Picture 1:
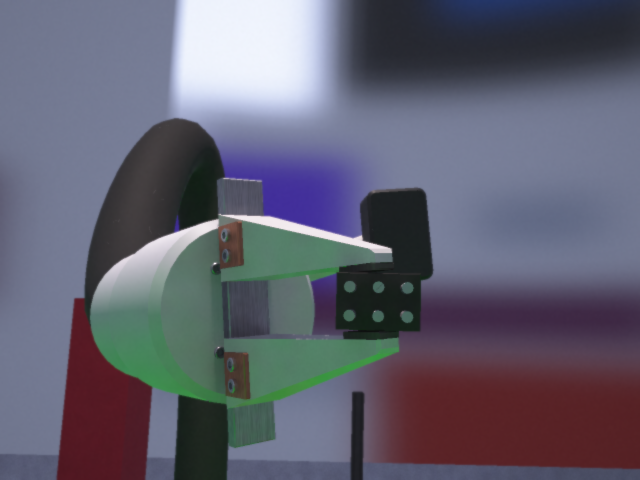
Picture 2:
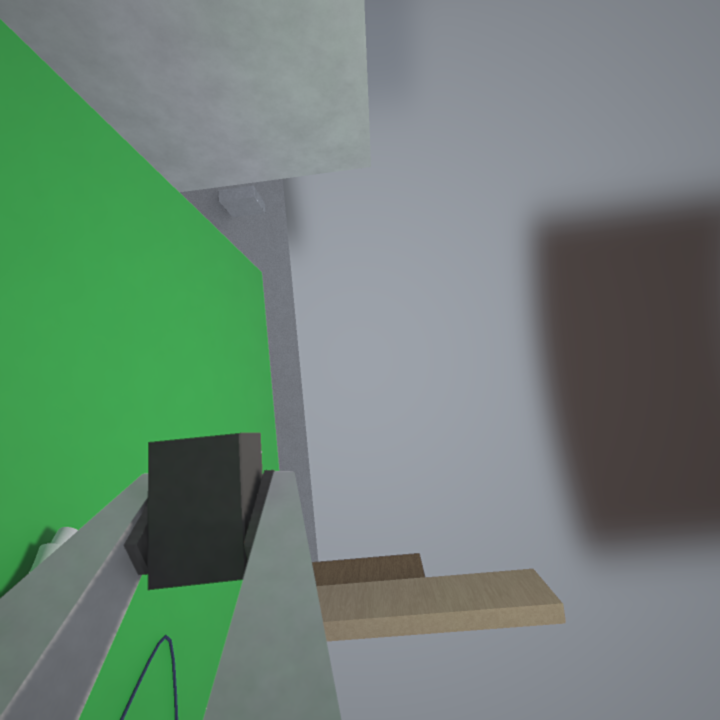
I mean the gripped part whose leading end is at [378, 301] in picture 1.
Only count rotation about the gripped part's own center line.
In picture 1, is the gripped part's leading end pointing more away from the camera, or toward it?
toward
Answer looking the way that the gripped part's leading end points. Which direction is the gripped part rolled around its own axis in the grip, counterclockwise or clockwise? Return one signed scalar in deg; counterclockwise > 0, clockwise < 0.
+5
